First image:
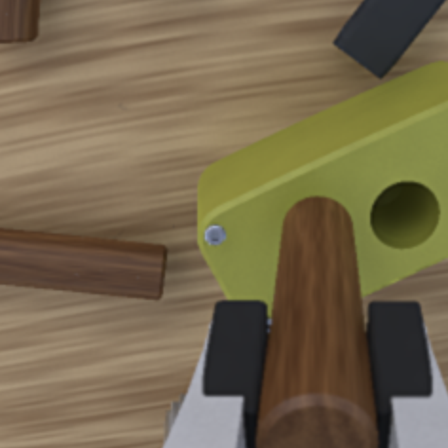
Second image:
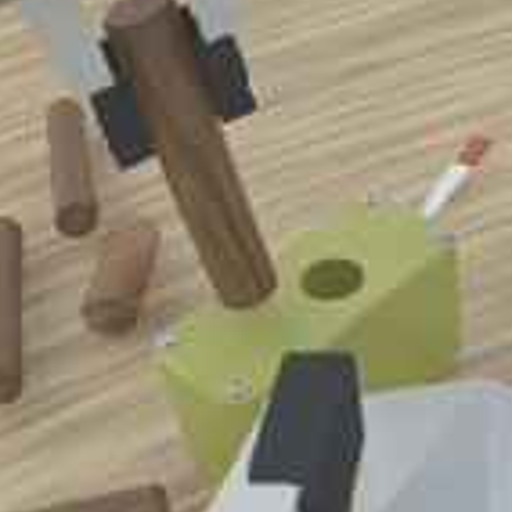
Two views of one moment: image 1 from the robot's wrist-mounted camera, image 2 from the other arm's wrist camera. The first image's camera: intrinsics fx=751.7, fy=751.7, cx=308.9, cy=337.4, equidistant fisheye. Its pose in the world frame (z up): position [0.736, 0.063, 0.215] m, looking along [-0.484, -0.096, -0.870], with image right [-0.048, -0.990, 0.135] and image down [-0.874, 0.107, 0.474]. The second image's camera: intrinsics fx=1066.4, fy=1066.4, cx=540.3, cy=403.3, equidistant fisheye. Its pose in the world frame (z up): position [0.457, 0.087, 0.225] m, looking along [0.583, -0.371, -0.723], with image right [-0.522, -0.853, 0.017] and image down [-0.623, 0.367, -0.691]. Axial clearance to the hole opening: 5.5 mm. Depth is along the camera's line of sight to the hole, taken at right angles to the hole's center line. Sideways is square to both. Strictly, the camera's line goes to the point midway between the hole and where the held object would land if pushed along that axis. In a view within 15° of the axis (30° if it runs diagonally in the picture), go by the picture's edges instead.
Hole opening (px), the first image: [405, 215]
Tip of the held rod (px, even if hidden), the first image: [317, 228]
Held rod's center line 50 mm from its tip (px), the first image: [317, 325]
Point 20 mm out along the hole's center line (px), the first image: [427, 244]
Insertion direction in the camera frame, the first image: [-0.14, -0.47, 0.87]
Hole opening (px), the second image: [331, 278]
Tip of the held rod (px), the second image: [249, 290]
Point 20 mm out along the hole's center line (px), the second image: [323, 219]
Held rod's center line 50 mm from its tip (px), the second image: [187, 138]
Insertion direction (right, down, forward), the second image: [-0.02, 0.69, 0.72]
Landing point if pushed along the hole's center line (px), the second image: [252, 306]
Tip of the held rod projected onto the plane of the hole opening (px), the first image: [314, 220]

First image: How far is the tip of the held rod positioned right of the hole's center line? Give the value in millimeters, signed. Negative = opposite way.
-19.9

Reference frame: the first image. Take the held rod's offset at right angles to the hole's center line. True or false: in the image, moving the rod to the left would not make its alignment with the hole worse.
False

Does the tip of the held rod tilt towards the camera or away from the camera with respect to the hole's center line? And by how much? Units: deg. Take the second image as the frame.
Away, 1.9°

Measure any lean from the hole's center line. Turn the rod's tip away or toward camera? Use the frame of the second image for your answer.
toward
